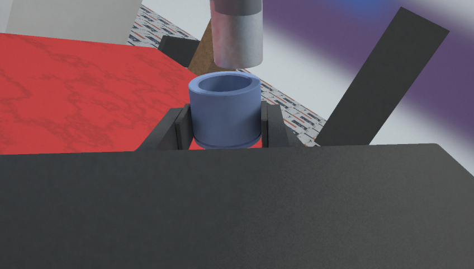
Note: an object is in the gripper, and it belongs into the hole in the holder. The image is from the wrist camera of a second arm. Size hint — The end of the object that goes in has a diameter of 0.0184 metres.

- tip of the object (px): [238, 62]
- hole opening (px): [224, 81]
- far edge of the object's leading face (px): [237, 56]
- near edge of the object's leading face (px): [239, 69]
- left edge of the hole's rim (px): [198, 83]
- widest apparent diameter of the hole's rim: 53 px
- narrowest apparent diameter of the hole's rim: 17 px
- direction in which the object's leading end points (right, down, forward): [0.04, 0.89, 0.46]
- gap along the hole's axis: 8 mm
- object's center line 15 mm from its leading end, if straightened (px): [236, 20]
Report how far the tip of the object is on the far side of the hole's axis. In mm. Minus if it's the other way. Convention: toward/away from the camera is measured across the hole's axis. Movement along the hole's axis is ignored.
0
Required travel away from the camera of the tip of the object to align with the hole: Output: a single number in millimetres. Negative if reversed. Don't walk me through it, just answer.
0
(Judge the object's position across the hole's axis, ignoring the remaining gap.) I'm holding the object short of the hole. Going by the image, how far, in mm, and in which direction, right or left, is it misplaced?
6 mm, right
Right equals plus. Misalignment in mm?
6 mm
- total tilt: 0 deg
